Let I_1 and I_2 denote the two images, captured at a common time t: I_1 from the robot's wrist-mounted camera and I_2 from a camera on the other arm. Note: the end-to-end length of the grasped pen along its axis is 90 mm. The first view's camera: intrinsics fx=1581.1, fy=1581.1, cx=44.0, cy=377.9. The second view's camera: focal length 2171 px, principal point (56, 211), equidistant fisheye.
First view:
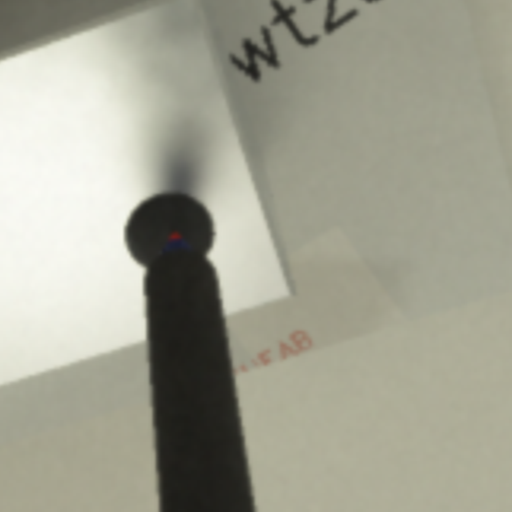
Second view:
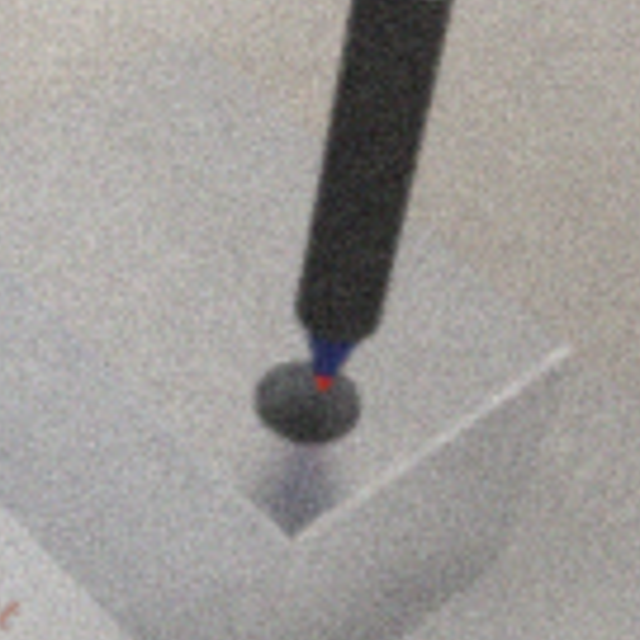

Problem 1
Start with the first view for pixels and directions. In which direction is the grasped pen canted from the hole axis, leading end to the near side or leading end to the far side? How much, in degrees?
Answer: 0 degrees

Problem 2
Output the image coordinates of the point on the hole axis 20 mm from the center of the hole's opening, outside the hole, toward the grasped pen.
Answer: (178, 315)

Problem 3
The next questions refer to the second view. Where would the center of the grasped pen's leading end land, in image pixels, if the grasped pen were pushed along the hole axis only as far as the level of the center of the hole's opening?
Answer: (318, 403)

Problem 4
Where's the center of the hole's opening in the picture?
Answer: (307, 402)

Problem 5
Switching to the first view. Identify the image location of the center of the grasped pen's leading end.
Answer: (175, 236)

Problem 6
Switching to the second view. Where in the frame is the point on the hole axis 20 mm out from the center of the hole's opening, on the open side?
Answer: (334, 268)

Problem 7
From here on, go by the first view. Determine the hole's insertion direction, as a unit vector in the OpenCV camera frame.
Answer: [0.02, -0.52, 0.86]

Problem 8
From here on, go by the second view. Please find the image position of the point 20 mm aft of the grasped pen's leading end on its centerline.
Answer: (351, 250)

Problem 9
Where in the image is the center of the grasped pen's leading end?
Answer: (321, 387)

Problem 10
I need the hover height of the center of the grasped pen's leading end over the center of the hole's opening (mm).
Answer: 2.7

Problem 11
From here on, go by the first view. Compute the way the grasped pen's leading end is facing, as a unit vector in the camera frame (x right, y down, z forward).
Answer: [0.02, -0.52, 0.86]

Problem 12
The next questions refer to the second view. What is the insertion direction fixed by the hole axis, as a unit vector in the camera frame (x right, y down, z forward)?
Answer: [-0.04, 0.69, 0.72]

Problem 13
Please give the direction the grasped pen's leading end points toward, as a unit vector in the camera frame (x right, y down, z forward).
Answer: [-0.04, 0.69, 0.72]

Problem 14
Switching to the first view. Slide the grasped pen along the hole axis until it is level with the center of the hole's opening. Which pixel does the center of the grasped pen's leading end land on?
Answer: (174, 226)

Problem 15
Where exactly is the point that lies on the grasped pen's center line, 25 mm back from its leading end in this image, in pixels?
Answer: (187, 343)

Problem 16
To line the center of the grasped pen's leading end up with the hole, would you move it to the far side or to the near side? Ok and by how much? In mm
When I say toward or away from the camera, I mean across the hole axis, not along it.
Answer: 0.9 mm to the far side

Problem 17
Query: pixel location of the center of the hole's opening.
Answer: (169, 234)
